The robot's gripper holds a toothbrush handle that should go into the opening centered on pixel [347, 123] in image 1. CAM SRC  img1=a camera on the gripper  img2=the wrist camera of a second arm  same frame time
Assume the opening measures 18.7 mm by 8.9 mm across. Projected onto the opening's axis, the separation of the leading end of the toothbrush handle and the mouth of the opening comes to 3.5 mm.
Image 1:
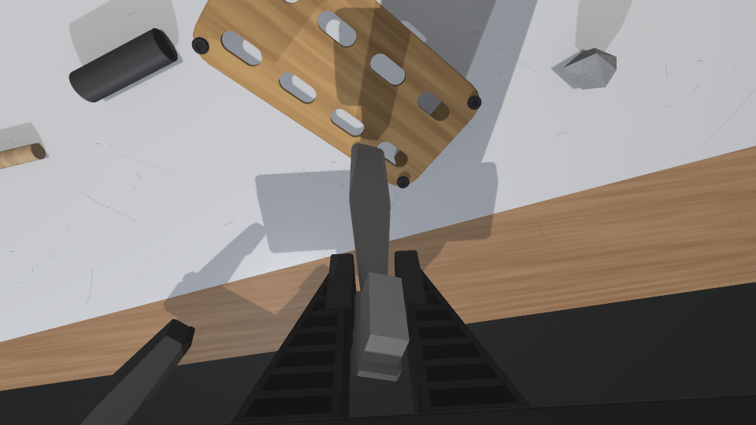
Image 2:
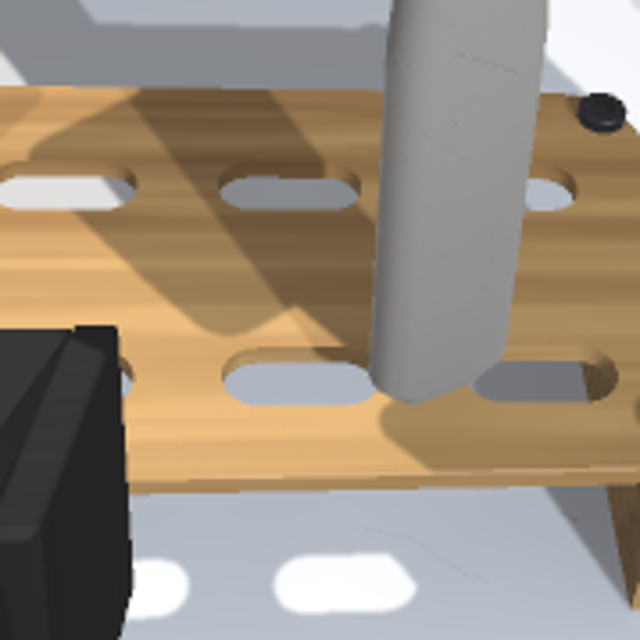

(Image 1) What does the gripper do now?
Tilt the toothbrush handle's rear end 2.3 deg right, pivoting on its leading end. Roll it 22.6 deg clockwise, as seen from its rear end. Shift the toothbrush handle 8.7 mm left and 13.1 mm toward the camera. Then slide it straight in.

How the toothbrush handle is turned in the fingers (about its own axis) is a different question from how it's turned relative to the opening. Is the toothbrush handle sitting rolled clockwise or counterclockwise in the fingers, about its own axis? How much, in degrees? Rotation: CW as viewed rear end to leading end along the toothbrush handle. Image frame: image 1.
Clockwise, 17.4 deg
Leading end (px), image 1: (367, 149)
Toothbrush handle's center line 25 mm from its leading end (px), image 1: (368, 170)
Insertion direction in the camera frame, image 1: [-0.08, -0.54, 0.83]
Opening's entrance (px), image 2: (301, 376)
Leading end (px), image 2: (435, 381)
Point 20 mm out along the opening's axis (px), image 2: (310, 259)
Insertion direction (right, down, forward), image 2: [-0.11, 0.70, 0.70]
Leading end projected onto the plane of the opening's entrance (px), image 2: (432, 400)
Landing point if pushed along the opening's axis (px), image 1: (367, 146)

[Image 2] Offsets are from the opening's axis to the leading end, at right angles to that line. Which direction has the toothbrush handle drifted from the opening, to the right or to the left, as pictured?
It has drifted to the right.

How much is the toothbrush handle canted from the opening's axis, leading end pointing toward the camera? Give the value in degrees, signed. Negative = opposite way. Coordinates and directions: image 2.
-1.1

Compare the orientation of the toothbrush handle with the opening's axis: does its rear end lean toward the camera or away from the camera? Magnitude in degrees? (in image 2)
Toward, 1.1 deg
